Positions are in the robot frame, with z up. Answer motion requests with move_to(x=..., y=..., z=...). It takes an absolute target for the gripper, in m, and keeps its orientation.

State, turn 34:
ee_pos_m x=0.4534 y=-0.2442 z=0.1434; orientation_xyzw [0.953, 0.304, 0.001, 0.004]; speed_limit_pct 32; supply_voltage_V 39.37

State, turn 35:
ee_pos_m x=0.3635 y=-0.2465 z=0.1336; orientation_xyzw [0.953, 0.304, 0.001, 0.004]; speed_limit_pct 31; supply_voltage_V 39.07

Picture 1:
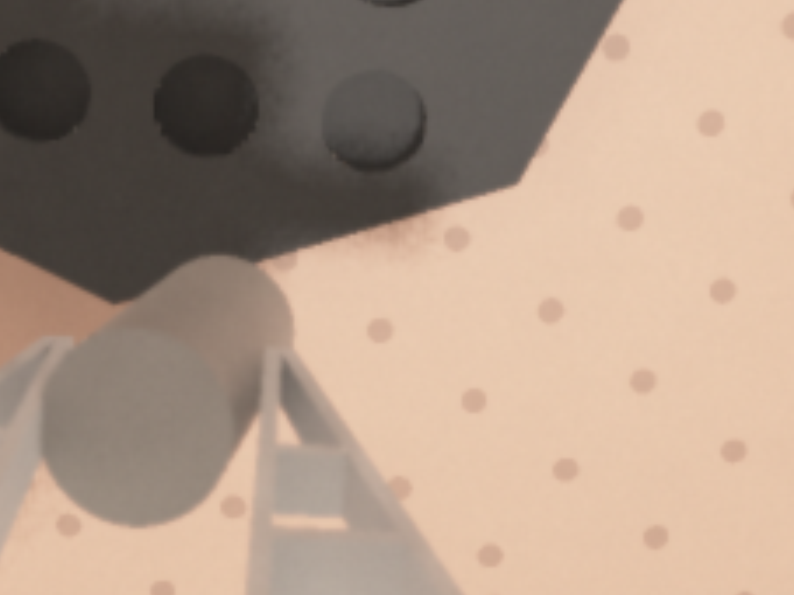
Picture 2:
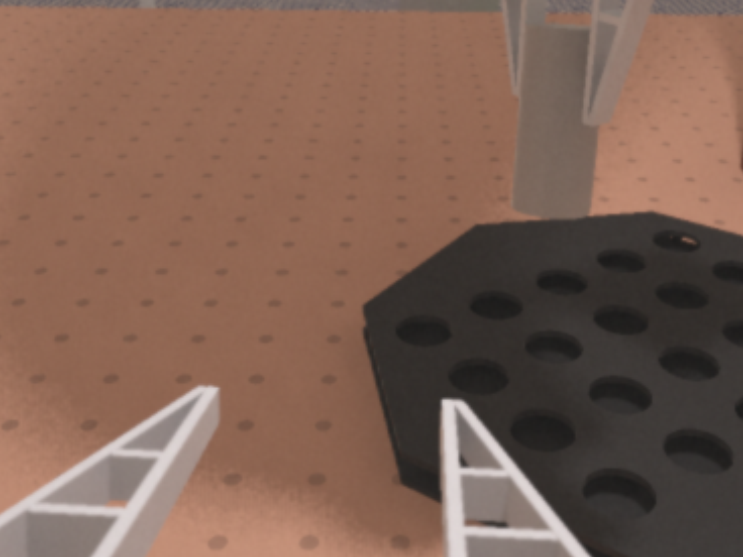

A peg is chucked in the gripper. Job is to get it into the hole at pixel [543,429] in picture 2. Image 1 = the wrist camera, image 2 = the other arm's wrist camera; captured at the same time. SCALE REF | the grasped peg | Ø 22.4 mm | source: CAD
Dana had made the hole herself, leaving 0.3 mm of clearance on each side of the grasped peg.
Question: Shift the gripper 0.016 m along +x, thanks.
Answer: move_to(x=0.3795, y=-0.2465, z=0.1336)
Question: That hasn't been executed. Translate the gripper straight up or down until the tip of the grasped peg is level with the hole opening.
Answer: move_to(x=0.3635, y=-0.2465, z=0.0419)
